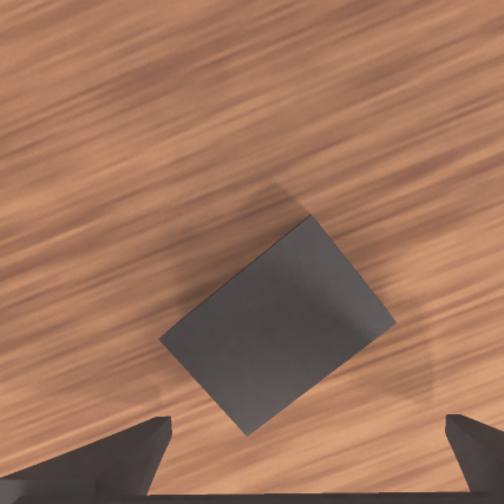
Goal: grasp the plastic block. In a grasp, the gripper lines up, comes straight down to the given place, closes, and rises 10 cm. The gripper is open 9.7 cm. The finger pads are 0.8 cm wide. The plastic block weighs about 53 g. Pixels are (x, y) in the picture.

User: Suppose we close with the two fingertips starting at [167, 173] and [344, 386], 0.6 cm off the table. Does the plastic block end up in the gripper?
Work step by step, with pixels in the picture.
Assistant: Way in: clear.
The fingers overlap it by 1.7 cm from their tips.
Width at the pads: 4.2 cm
Once gripped, the pads press on it head-on.
Weight: about 53 g
Center of mass: [280, 320], 0.1 cm horizontally from the middle of where it's gripped
The pads can hold that.
Answer: Yes.
